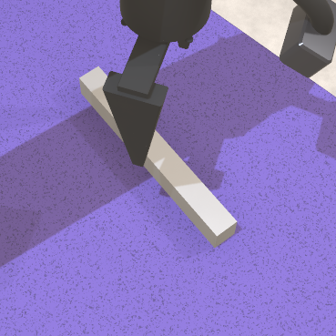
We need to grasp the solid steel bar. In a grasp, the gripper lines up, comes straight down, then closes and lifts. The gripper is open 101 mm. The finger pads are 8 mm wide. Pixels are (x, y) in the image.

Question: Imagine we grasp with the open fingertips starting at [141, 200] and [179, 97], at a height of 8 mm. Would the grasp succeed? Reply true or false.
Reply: false
